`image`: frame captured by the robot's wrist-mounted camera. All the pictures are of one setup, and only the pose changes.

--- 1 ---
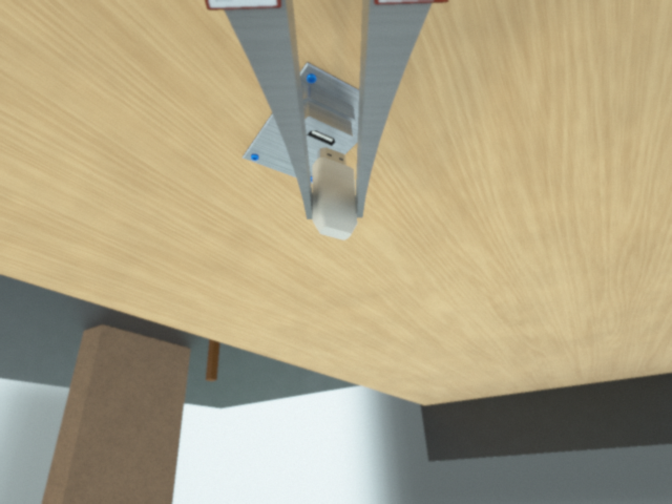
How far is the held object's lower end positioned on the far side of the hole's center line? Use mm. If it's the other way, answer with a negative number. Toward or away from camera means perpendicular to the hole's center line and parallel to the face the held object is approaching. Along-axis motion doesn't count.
0.5

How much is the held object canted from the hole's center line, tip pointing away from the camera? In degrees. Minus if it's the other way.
1

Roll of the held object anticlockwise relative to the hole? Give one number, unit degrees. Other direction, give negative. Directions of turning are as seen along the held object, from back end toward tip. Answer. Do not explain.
5
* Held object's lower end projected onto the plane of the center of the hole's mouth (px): x=331, y=137
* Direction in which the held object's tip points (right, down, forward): [-0.03, -0.87, 0.50]

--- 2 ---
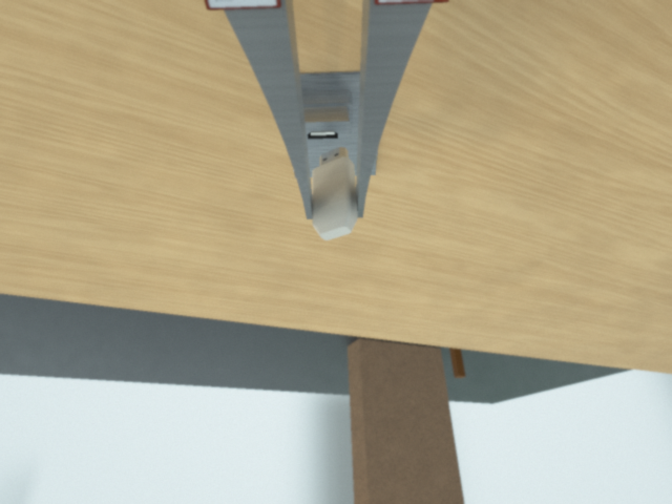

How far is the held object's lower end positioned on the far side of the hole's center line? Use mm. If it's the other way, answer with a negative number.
2.7

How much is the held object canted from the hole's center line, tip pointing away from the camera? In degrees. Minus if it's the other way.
0

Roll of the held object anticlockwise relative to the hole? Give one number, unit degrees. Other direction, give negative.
28
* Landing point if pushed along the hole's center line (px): x=332, y=138
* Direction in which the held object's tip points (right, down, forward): [-0.03, -0.87, 0.50]

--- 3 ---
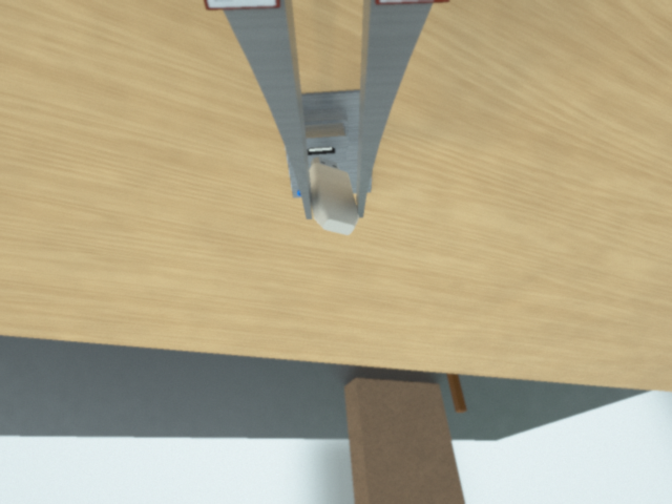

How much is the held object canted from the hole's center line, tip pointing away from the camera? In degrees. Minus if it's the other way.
6

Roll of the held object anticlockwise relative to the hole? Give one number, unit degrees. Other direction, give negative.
-28
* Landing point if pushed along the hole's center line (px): x=324, y=150
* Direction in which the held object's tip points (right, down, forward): [-0.14, -0.74, 0.66]

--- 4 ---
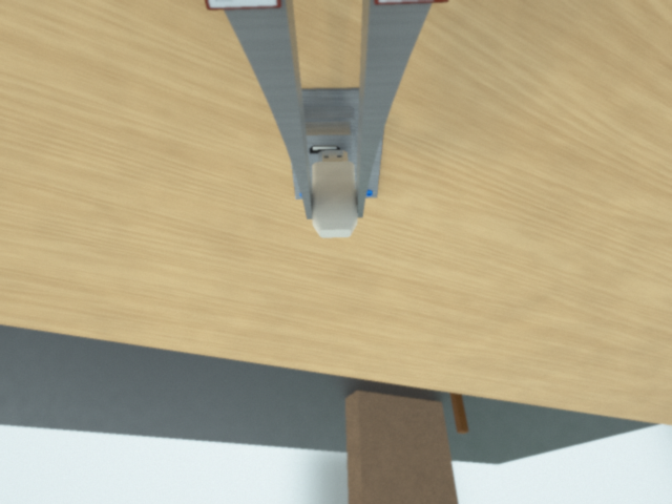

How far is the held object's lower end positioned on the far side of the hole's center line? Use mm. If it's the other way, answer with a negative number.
0.9

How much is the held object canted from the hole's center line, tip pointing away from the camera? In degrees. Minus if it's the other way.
-7

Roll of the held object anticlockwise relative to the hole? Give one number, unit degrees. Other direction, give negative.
0
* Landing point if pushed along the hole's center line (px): x=332, y=150
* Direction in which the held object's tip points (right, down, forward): [-0.03, -0.87, 0.50]

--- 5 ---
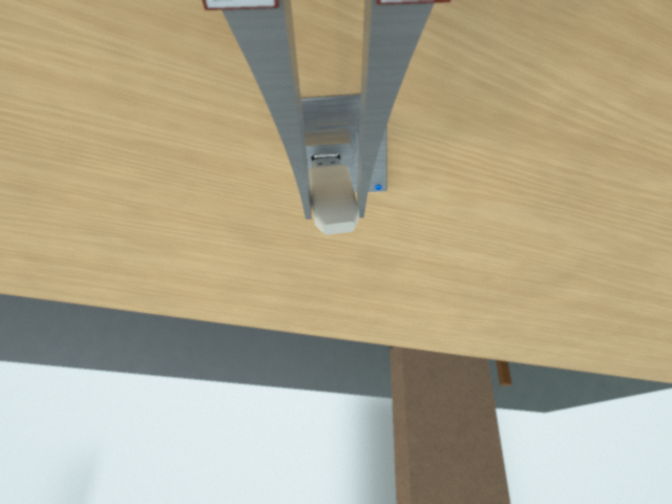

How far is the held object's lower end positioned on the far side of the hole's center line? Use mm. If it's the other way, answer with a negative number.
0.3

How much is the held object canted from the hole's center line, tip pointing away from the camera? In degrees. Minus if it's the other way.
11

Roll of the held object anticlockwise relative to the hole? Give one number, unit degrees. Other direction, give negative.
-5
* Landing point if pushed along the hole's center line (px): x=325, y=157
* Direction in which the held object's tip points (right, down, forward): [-0.14, -0.76, 0.64]

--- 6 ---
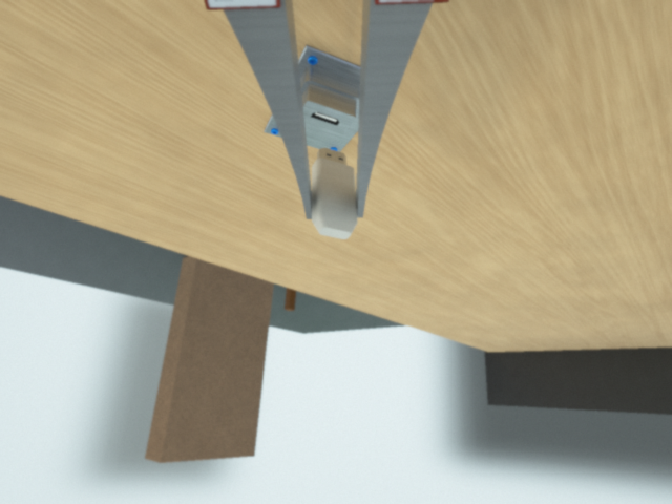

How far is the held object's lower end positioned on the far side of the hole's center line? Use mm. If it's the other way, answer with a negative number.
-2.3

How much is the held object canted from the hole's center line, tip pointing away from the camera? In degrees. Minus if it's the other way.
10

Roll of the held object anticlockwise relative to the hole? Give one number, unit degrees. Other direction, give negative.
0
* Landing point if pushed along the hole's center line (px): x=335, y=116
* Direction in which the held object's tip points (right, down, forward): [-0.03, -0.87, 0.50]

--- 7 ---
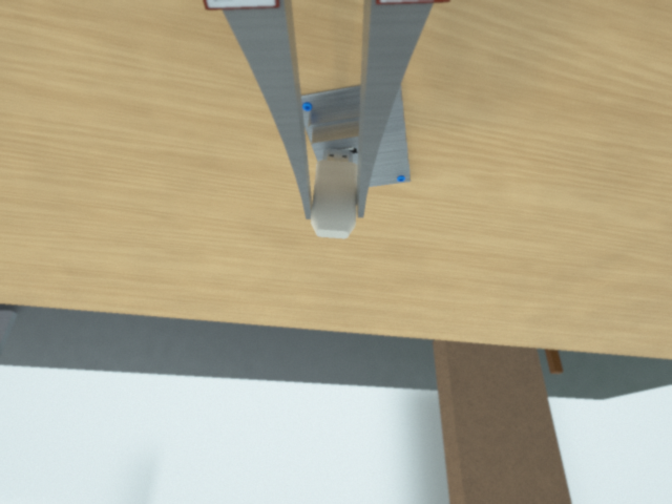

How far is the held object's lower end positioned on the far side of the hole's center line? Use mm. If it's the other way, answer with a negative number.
-0.1

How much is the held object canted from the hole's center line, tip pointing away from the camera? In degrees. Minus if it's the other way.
-1

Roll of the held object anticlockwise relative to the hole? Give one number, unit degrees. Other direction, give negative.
-16
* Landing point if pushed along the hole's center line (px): x=338, y=151
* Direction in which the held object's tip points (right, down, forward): [0.06, -0.88, 0.47]

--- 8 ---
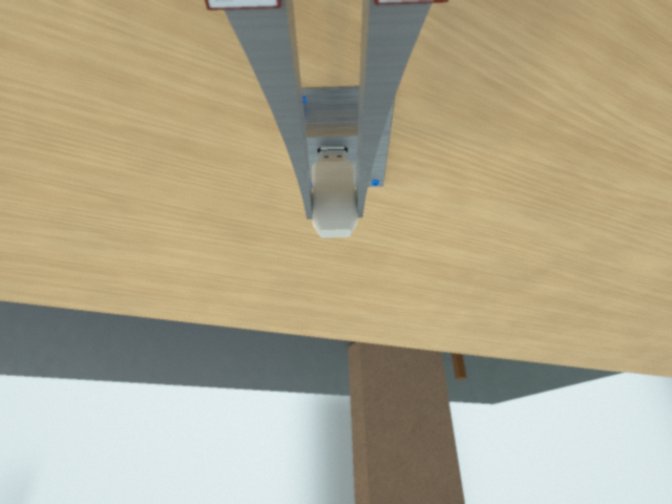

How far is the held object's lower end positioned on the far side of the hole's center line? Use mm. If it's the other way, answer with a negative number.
0.0

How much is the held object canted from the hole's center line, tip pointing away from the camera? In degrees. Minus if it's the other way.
0

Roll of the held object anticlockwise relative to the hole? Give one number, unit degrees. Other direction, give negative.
0
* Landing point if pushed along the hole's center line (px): x=332, y=149
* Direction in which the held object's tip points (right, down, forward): [-0.03, -0.87, 0.50]
